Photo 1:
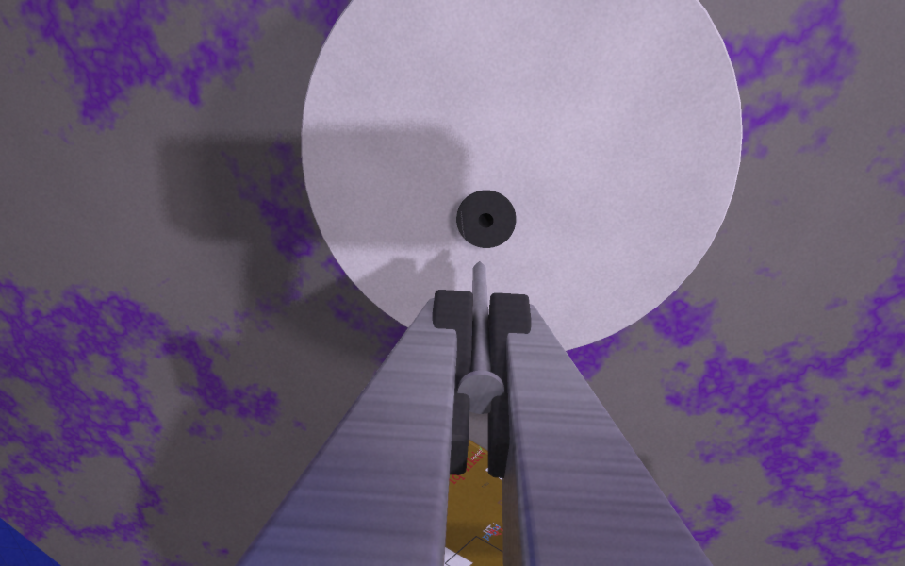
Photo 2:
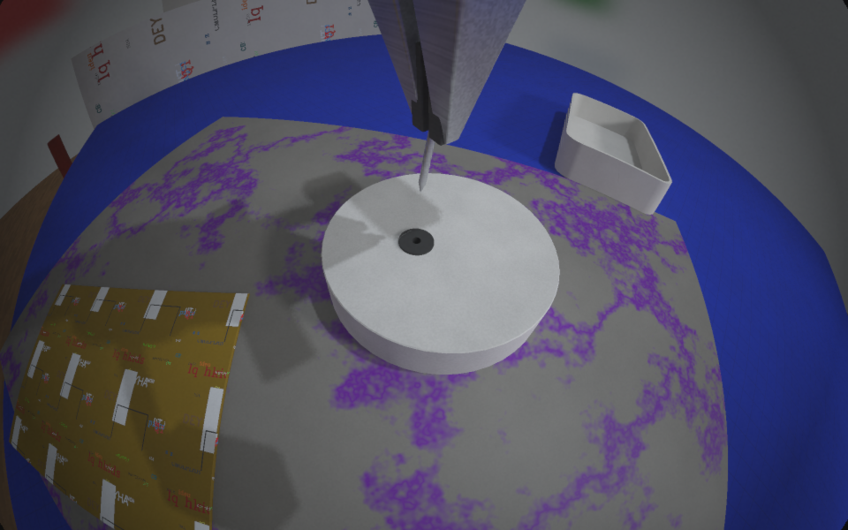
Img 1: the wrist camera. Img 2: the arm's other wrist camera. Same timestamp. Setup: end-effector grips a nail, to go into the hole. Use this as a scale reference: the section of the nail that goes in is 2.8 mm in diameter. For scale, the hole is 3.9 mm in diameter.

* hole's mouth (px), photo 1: (485, 220)
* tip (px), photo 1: (479, 262)
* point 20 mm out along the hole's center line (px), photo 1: (479, 251)
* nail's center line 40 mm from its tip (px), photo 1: (480, 363)
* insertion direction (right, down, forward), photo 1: [0.13, -0.45, 0.88]
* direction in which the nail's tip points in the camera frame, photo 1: [0.05, -0.41, 0.91]
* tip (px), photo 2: (420, 191)
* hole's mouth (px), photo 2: (416, 240)
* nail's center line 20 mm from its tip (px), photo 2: (430, 144)
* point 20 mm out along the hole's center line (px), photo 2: (419, 203)
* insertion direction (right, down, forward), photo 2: [-0.07, 0.65, 0.76]
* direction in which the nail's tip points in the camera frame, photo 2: [-0.16, 0.62, 0.77]
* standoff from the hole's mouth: 25.5 mm
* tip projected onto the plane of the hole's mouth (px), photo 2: (416, 241)
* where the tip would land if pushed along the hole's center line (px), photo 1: (487, 221)
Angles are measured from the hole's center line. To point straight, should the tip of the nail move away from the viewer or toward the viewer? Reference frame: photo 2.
toward
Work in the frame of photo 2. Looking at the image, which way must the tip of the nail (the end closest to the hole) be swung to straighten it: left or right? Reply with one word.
right
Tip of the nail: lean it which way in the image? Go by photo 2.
Right
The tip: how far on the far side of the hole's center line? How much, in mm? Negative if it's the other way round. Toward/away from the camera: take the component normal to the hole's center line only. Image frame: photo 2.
-0.4
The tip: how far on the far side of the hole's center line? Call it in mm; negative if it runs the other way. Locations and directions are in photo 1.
0.1
